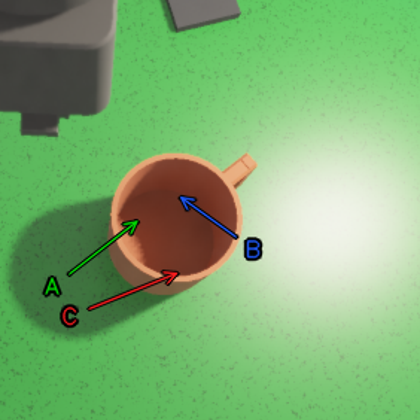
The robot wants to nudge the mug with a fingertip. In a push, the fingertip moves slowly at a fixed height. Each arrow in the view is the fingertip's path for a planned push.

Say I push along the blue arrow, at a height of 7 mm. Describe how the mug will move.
It slides, and turns counterclockwise by about 30° (seen from above).
